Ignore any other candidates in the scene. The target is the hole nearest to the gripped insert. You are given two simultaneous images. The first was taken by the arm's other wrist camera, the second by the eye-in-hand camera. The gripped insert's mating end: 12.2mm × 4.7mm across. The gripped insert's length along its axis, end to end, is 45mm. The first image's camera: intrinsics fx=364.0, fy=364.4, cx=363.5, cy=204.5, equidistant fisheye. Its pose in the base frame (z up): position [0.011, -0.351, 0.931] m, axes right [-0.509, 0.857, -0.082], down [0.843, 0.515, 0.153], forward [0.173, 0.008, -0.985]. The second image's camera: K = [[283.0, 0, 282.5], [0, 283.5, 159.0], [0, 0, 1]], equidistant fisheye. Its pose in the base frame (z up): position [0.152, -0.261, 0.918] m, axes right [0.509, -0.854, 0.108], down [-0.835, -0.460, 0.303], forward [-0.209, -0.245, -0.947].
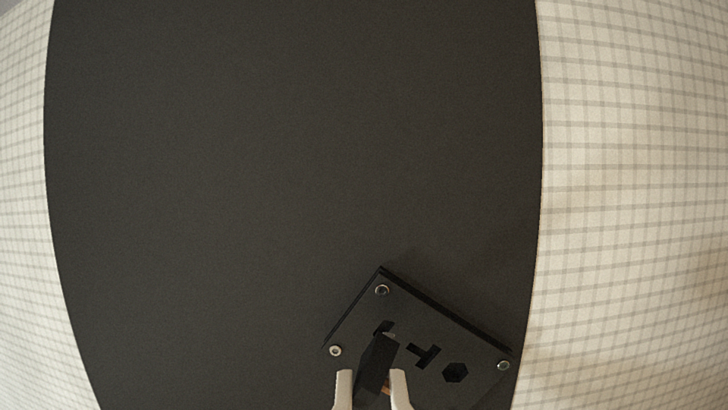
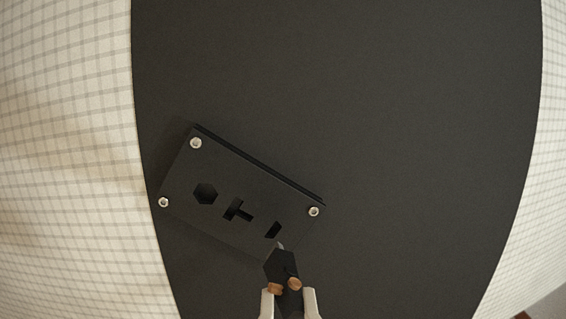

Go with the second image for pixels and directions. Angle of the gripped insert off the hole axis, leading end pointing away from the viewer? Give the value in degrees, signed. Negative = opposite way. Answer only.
-5
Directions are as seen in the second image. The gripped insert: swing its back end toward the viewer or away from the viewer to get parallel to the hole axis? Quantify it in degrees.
toward, 5 degrees
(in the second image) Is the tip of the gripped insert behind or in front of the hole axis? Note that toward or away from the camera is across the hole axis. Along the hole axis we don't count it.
behind
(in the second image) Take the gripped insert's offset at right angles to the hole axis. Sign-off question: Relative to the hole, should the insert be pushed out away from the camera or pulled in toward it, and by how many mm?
In toward the camera, 2.3 mm
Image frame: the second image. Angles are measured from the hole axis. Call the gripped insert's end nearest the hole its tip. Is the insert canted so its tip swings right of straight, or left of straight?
Left
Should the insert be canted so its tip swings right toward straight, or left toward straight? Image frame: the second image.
Right
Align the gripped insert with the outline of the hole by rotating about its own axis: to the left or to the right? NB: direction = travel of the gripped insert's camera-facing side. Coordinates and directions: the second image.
right
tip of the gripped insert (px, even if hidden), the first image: [383, 341]
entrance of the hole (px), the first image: [382, 330]
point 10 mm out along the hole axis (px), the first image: [381, 340]
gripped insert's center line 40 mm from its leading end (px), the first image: [366, 392]
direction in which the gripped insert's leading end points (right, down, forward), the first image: [0.18, -0.07, 0.98]
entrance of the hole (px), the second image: [273, 230]
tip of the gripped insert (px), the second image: [274, 249]
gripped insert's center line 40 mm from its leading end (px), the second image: [292, 309]
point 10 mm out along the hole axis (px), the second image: [275, 240]
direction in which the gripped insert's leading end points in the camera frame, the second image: [-0.21, -0.38, 0.90]
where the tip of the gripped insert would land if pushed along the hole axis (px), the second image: [272, 234]
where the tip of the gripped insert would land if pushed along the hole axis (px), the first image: [384, 325]
